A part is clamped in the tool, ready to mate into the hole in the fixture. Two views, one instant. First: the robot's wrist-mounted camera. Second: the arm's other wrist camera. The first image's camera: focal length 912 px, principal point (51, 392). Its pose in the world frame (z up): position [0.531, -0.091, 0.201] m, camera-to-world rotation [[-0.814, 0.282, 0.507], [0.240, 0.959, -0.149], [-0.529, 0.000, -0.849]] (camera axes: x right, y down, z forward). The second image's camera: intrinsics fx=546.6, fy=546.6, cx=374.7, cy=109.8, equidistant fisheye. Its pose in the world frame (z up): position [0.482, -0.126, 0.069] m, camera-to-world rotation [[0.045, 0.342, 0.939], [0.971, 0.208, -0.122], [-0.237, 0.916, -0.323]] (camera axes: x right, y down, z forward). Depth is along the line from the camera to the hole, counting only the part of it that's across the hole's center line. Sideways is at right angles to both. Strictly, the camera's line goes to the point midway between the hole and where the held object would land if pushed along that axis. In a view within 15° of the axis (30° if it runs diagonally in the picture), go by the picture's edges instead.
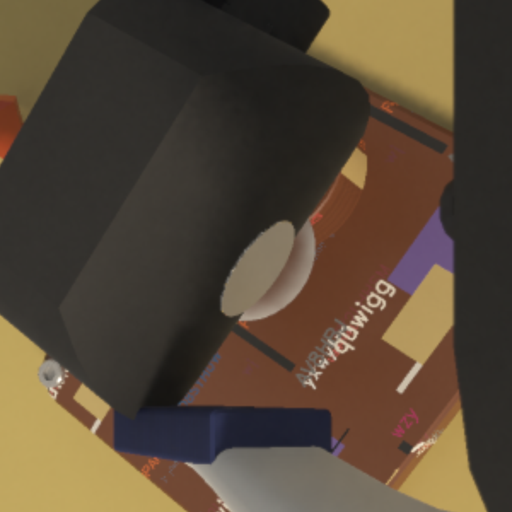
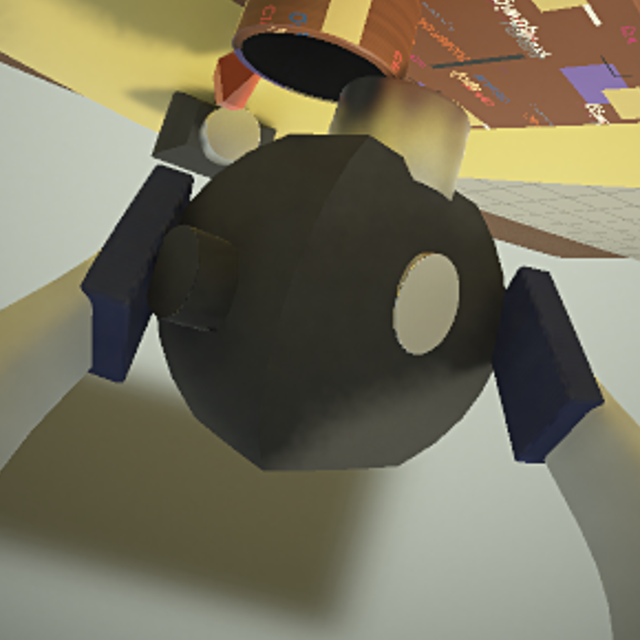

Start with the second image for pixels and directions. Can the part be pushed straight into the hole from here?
No. Swing the part's tail end 3° to the right, pivoting on its tip. Shift the part 18.7 mm to the left and 3.3 mm nearer to the camera. Then push it straight in.
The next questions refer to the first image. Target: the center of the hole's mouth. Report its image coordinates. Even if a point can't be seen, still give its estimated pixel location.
(256, 156)
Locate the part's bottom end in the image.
(249, 255)
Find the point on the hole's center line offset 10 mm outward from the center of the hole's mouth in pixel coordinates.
(237, 144)
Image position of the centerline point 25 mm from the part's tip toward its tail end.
(198, 227)
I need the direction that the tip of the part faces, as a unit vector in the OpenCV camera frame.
[0.53, 0.06, 0.85]
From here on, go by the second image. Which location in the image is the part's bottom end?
(407, 106)
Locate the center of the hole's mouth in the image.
(315, 71)
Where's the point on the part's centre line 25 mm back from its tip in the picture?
(369, 230)
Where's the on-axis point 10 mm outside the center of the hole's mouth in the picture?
(300, 120)
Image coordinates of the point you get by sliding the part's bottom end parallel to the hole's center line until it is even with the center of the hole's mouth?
(408, 102)
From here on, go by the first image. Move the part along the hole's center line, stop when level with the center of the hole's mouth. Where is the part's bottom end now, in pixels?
(251, 255)
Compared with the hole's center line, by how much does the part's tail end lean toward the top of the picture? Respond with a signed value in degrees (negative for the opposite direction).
3
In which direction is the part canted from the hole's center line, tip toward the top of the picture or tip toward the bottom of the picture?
Down
